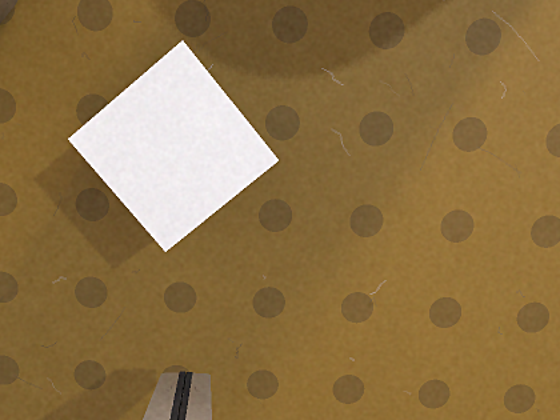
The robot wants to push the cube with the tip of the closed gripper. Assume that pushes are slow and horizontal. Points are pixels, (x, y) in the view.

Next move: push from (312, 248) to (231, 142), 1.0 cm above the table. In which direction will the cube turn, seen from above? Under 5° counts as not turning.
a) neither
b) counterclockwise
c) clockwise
b

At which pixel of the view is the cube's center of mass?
(180, 145)

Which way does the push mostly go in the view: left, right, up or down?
up
